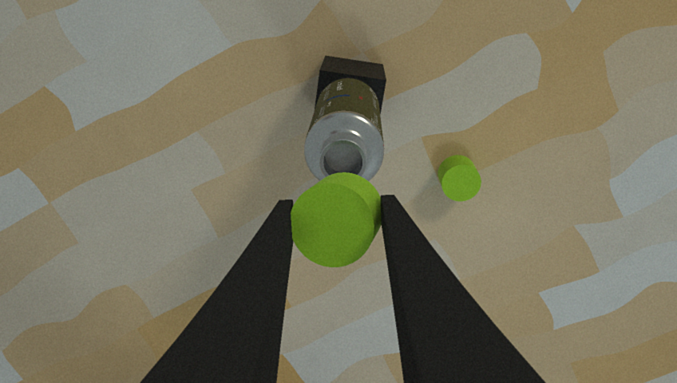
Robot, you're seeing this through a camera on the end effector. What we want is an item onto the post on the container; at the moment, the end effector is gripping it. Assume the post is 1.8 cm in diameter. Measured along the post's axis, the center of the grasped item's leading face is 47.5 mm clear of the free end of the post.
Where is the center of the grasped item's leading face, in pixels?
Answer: [345, 210]

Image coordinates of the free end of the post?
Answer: [343, 162]

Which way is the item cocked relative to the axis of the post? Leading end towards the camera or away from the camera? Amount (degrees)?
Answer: 10 deg away

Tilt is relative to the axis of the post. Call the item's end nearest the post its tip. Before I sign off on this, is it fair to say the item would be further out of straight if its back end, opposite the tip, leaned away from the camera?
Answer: No

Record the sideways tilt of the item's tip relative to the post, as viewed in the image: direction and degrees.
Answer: Right, 11°

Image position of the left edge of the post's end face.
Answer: [319, 160]

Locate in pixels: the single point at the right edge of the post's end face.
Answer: [366, 164]

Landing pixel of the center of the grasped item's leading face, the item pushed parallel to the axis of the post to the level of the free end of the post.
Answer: [348, 160]

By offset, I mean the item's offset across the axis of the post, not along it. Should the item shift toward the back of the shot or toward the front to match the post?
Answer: Toward the back

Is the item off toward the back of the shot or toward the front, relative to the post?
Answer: Toward the front
